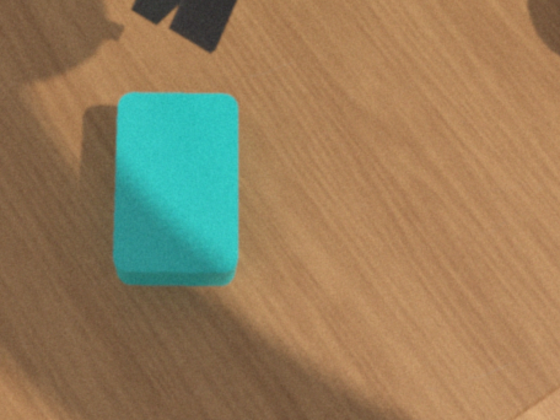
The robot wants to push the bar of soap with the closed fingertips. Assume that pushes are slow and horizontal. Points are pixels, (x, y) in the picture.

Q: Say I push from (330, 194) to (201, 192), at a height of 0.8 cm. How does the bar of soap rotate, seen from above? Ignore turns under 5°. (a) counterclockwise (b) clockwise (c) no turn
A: c
